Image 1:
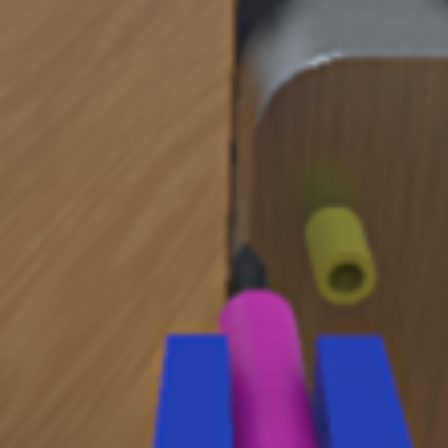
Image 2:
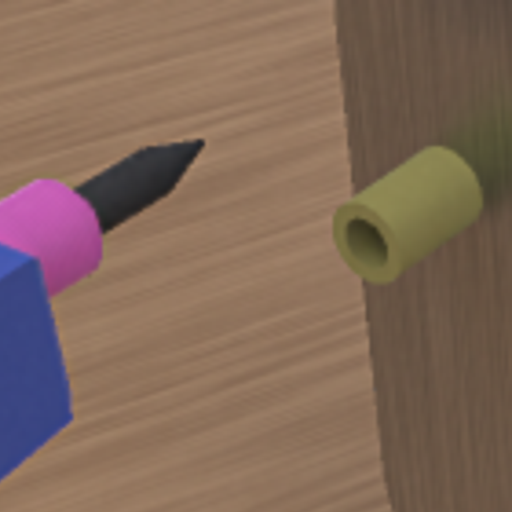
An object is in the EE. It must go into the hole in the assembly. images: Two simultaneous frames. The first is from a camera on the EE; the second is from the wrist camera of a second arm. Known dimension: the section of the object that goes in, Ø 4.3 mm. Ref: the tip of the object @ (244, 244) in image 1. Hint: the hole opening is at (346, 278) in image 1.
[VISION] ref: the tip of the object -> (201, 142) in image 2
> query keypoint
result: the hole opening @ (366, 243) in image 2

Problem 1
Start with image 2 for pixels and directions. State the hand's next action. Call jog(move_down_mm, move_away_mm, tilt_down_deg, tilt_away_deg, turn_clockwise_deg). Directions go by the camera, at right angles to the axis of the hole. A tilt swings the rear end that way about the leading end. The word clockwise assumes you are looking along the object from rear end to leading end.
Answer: jog(14.2, -5.7, 1, 0, 0)
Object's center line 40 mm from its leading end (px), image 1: (273, 442)
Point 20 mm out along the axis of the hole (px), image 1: (370, 366)
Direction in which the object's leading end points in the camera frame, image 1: [-0.01, -0.45, 0.89]
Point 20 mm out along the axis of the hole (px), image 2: (224, 342)
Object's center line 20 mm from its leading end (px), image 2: (49, 235)
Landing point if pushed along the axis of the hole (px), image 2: (235, 121)
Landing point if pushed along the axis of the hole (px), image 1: (241, 226)
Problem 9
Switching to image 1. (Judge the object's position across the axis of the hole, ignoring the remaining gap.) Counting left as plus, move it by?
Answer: -11.3 mm
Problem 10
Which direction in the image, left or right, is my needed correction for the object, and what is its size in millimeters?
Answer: Right, 11.3 mm
